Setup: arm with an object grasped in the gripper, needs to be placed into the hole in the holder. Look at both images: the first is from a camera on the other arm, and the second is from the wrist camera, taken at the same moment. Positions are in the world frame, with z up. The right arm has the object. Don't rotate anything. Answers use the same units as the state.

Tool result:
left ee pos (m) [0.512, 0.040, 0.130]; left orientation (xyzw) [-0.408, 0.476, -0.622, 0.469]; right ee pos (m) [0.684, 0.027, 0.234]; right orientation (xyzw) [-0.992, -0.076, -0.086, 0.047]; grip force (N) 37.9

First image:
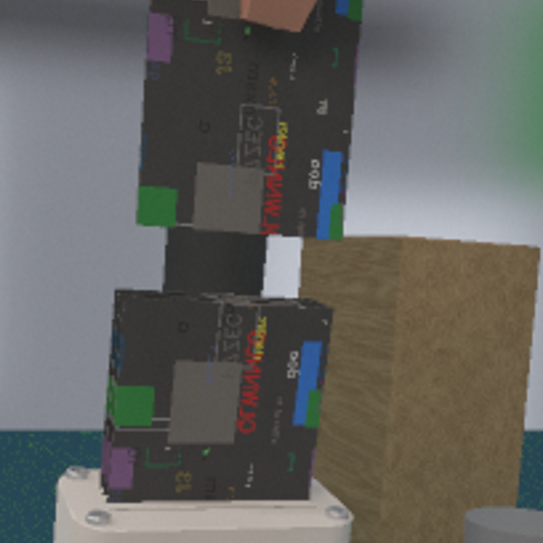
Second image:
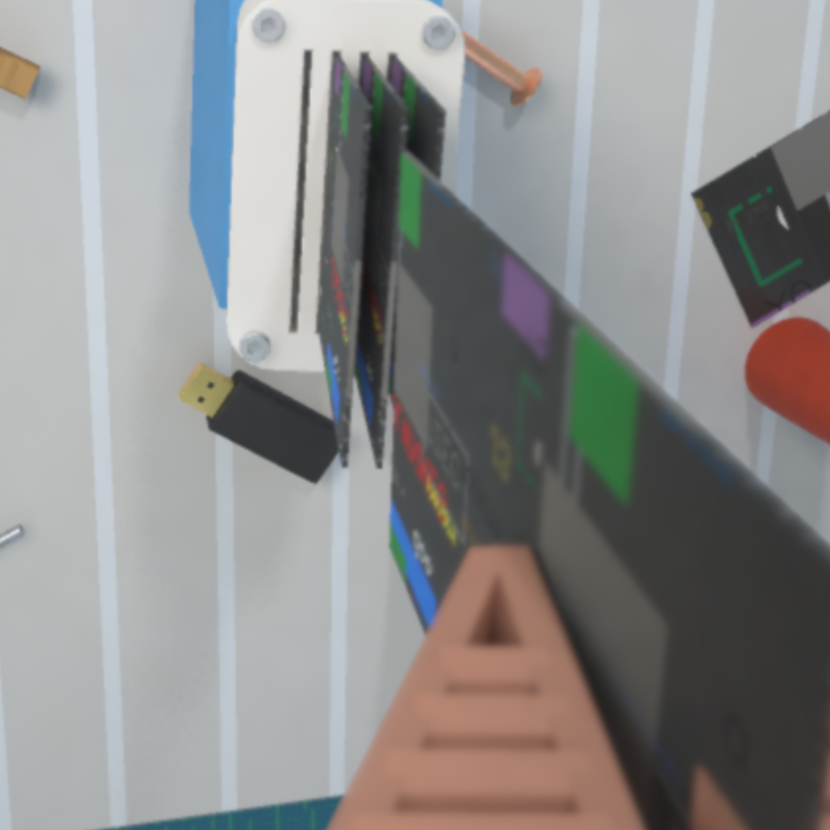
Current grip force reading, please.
37.9 N

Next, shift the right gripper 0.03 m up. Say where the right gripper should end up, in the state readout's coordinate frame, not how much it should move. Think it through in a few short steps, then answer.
Now at [0.684, 0.027, 0.234]
Move by [0.000, 0.000, 0.030]
x: 0.684 + 0.000 = 0.684
y: 0.027 + 0.000 = 0.027
z: 0.234 + 0.030 = 0.264
Answer: [0.684, 0.027, 0.264]
